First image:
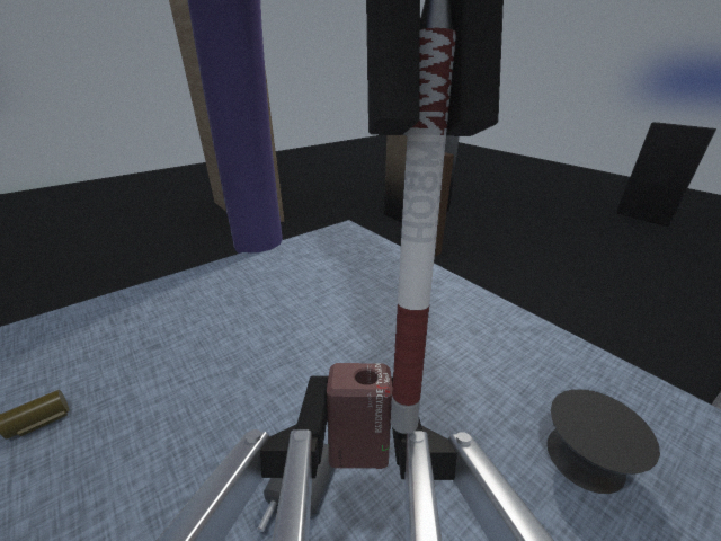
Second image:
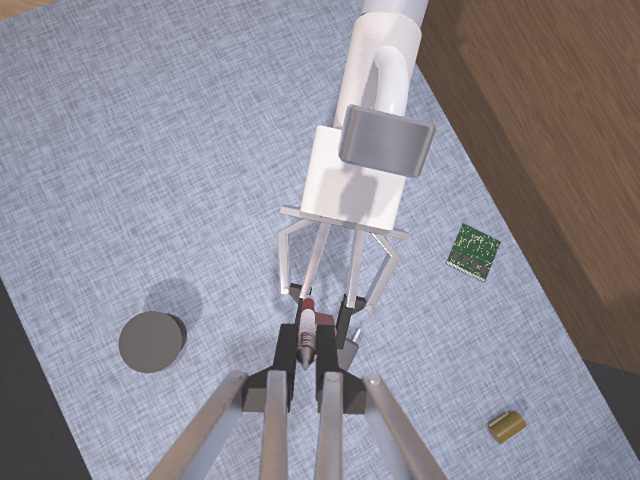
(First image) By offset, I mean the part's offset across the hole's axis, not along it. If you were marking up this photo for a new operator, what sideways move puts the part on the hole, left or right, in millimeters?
Left, 14 mm

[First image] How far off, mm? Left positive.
-14 mm

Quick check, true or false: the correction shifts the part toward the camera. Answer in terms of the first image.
False

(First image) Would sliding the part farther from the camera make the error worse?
No
